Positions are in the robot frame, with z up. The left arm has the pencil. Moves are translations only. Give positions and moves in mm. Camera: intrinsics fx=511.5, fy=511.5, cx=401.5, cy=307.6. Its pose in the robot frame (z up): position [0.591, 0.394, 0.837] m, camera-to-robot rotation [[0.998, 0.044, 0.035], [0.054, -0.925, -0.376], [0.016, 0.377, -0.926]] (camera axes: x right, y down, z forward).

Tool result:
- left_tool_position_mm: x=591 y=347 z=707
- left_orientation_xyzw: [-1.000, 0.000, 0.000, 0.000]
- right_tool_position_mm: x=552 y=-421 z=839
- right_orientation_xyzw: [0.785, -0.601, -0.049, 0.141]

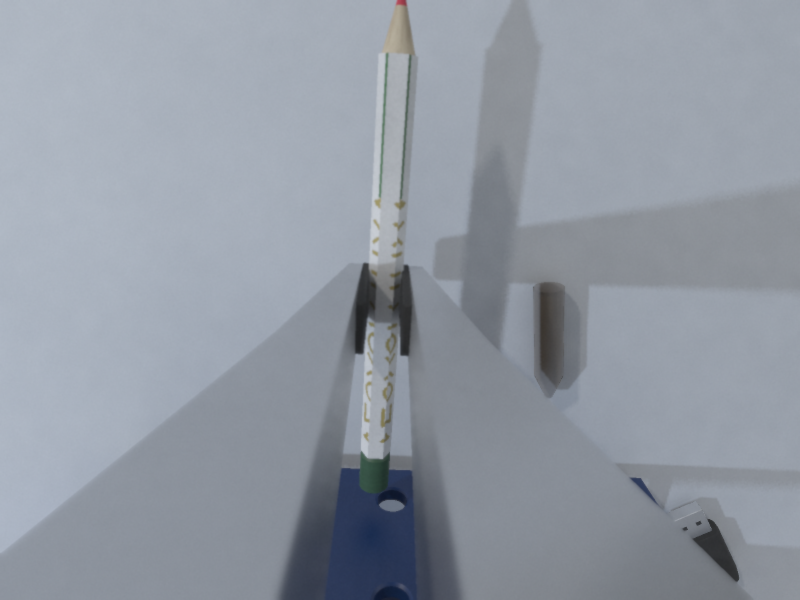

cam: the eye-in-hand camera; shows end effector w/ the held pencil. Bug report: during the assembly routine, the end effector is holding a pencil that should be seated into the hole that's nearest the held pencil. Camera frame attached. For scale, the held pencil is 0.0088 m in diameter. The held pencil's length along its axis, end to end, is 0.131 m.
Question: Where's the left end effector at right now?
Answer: x=591 y=347 z=707
